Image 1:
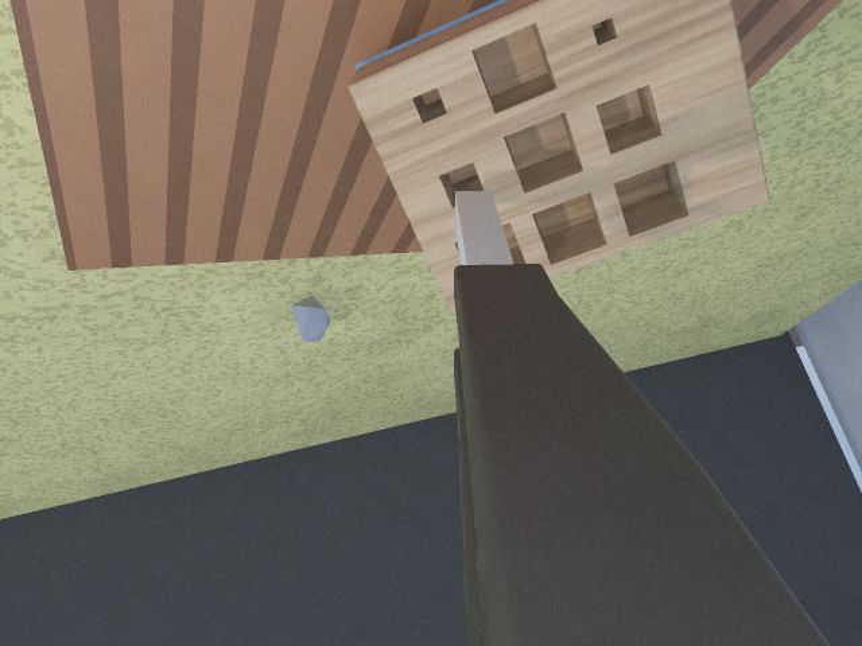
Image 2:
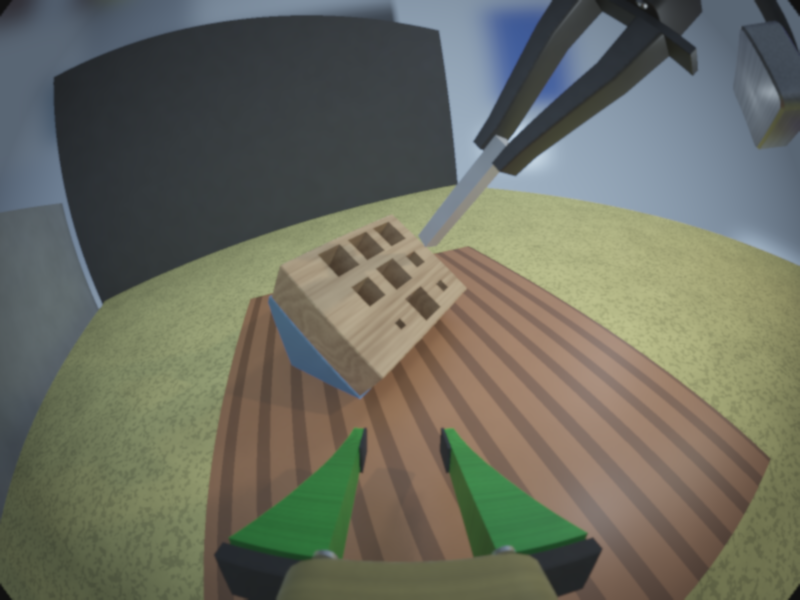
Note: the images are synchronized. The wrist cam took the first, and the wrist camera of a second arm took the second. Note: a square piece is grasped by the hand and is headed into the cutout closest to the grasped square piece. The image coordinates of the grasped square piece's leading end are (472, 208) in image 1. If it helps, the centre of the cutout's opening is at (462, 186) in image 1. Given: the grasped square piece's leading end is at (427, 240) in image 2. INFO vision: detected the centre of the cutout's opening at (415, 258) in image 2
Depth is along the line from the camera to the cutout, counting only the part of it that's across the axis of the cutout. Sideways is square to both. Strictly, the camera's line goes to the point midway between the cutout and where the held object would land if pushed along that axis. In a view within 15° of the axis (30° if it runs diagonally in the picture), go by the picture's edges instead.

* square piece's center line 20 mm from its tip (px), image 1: (477, 229)
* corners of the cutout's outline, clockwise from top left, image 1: (439, 176), (473, 162), (486, 195), (452, 208)
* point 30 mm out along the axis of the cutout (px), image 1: (463, 217)
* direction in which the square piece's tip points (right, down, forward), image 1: [-0.02, -0.46, 0.89]
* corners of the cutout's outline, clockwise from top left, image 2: (405, 256), (414, 250), (425, 261), (417, 267)
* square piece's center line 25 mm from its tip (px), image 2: (445, 218)
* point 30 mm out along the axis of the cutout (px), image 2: (436, 233)
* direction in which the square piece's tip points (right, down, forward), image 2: [-0.44, 0.50, 0.75]
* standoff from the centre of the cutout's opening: 21 mm
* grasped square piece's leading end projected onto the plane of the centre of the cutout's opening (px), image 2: (412, 259)
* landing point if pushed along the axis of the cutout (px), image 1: (471, 186)

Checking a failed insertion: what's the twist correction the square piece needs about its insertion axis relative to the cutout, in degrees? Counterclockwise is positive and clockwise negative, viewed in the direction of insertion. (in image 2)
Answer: 22°

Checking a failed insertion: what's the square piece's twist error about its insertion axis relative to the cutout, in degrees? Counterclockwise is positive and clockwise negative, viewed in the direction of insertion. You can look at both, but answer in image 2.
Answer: -22°

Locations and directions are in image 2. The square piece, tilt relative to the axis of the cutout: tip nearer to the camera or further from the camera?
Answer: further

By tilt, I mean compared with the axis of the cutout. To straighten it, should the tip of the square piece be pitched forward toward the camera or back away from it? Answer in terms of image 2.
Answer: The tip should be pitched forward toward the camera.

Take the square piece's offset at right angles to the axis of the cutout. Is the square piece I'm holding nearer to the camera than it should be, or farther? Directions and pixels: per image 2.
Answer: It's nearer than it should be.
